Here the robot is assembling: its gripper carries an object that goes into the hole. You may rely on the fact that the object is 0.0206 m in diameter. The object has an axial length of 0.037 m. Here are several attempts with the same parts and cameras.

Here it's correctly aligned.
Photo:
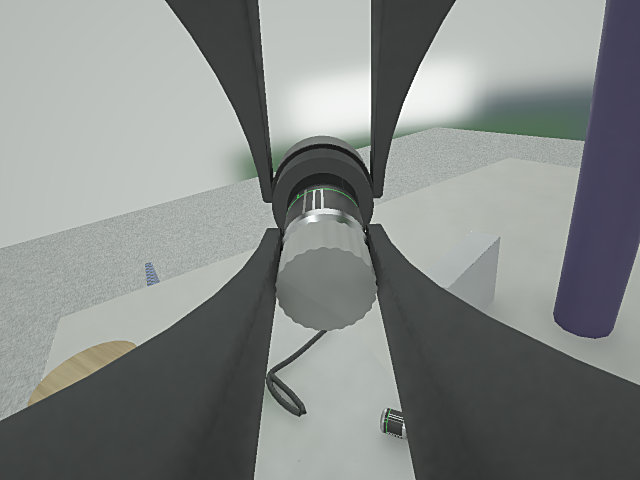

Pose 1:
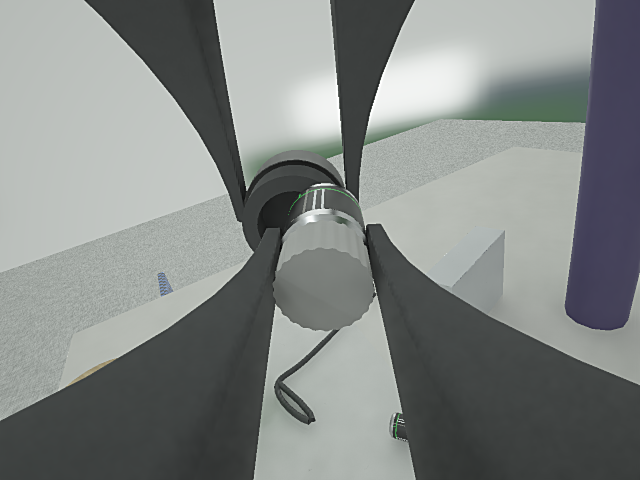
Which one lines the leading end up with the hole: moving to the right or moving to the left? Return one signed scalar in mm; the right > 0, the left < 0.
-8.8
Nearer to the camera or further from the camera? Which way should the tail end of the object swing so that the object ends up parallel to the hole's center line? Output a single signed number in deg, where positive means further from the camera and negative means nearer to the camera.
0
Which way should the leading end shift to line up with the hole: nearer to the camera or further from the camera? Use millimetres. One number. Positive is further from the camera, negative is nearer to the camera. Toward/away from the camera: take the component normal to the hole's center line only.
4.4
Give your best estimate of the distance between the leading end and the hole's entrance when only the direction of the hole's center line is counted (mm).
1.0

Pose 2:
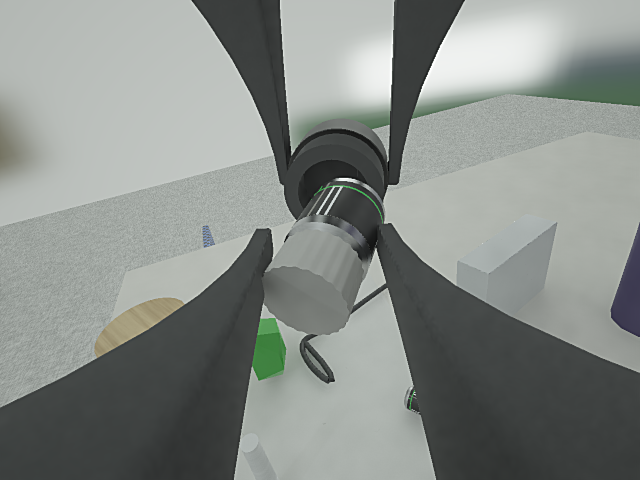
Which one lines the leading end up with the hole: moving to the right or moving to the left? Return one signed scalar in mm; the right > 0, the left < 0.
-5.7
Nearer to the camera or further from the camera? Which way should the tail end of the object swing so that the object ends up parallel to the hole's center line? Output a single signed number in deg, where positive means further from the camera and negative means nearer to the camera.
-8
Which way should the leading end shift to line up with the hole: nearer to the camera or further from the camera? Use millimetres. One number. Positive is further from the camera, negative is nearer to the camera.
1.3
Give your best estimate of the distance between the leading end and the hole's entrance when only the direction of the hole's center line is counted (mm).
9.0
